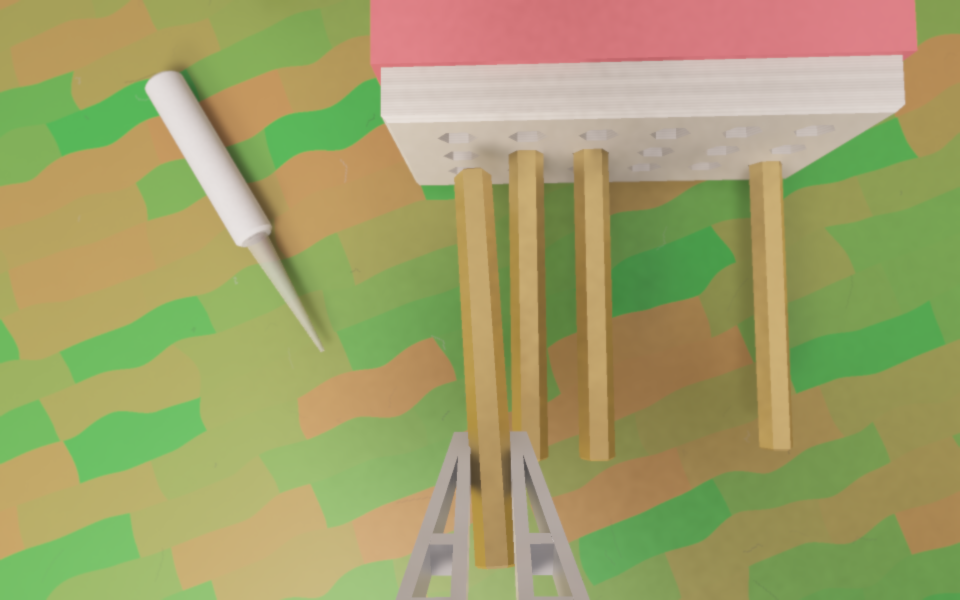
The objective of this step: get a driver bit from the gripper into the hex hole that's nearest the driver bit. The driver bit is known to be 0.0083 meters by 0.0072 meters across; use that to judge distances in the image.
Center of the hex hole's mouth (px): (457, 138)
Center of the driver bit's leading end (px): (472, 174)
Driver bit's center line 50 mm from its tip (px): (486, 399)
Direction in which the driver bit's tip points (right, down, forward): [-0.06, -0.96, 0.28]
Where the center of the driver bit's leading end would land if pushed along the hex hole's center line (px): (472, 140)
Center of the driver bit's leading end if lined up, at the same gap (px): (457, 172)
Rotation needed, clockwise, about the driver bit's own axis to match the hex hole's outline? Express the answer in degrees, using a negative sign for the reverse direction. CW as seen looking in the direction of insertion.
-1.2
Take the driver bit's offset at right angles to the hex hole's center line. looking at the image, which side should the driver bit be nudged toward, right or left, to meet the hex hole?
left
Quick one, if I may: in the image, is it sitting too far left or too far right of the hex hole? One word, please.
right
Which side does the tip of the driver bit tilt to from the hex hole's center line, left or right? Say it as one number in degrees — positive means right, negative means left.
-2.6
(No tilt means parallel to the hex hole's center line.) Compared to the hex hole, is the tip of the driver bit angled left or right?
Left.
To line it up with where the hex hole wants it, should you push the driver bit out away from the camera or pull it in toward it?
Pull in
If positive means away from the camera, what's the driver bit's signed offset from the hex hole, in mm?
+2.0 mm
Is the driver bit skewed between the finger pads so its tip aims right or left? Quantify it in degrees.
Left, 3.0°
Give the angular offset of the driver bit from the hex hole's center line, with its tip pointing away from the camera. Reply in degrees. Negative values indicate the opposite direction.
12.4
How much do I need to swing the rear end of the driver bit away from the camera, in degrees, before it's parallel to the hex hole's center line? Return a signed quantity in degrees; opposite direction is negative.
12.4
